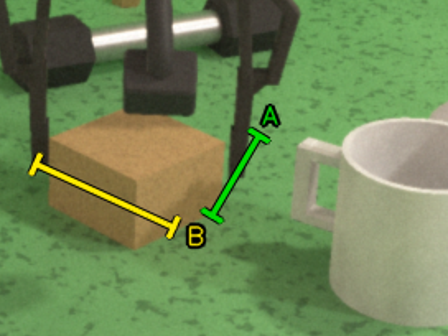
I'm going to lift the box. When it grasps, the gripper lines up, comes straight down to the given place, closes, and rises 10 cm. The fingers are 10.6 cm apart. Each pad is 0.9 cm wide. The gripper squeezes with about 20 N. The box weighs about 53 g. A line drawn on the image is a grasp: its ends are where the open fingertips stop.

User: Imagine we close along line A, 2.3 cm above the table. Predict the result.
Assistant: The fingers miss it, and close on air.
